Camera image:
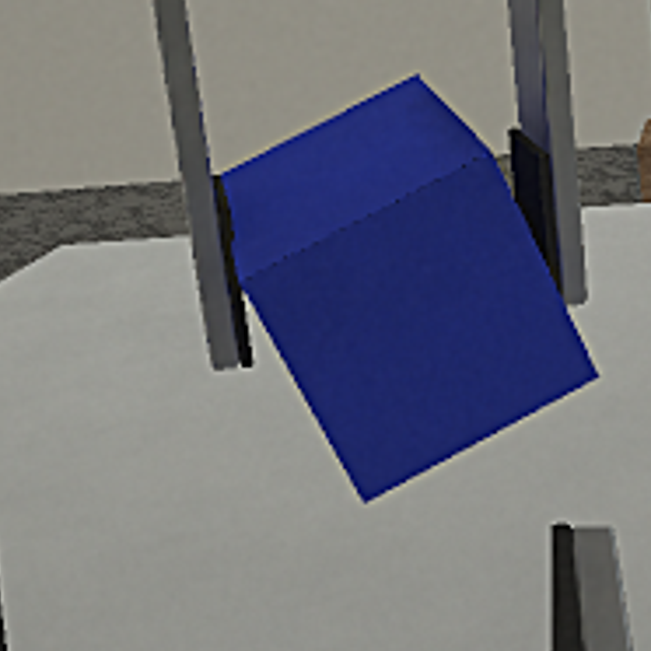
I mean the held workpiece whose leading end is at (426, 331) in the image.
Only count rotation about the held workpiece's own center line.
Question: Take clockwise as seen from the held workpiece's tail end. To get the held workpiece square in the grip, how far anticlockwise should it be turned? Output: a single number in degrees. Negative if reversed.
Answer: 19
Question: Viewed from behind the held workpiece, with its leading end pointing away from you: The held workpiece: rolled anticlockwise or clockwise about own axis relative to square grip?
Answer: Clockwise
